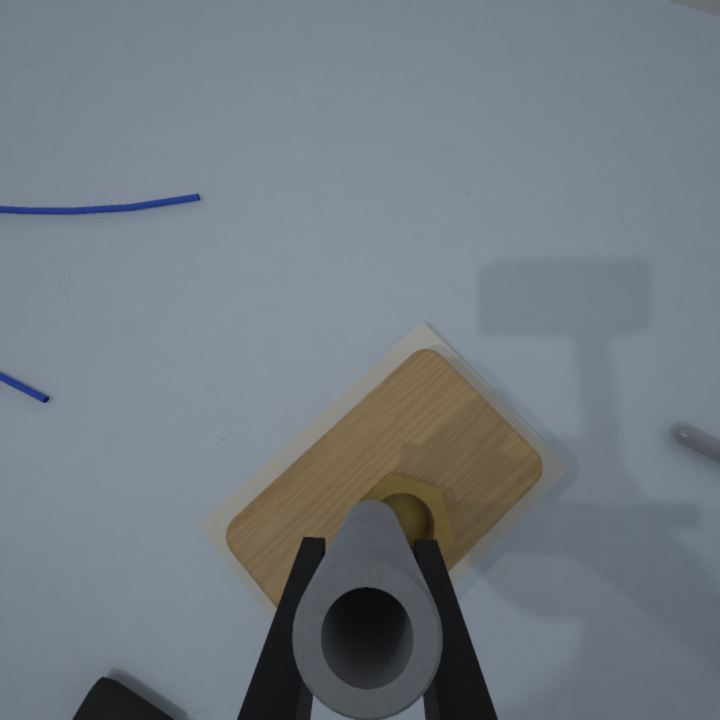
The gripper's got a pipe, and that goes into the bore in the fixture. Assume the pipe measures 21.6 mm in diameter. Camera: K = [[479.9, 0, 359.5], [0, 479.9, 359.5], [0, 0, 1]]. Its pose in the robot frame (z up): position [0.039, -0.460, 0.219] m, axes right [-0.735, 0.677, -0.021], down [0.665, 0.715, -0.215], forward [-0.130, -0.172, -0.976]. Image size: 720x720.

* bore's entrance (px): (402, 526)
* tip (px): (370, 528)
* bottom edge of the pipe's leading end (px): (371, 557)
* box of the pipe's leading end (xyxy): [343, 499, 398, 557]
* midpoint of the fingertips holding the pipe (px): (369, 560)
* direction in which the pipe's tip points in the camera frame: [0.03, 0.21, 0.98]
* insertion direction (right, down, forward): [0.02, 0.21, 0.98]
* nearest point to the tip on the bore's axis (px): (402, 526)
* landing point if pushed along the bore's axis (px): (370, 527)
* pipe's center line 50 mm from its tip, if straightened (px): (371, 550)
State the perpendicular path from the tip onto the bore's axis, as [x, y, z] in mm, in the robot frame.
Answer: [-9.5, 7.9, 0.0]
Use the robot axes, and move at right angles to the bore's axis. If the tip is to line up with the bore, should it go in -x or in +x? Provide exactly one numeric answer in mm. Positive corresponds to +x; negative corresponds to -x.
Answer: -9.5
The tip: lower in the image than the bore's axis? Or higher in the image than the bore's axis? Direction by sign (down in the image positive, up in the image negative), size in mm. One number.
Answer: 0.6
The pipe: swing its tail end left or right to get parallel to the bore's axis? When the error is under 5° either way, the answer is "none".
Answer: none
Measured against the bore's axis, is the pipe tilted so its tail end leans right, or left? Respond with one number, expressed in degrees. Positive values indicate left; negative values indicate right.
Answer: 0.3
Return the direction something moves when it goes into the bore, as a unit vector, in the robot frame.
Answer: [0.00, 0.00, -1.00]
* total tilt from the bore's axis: 0.3°
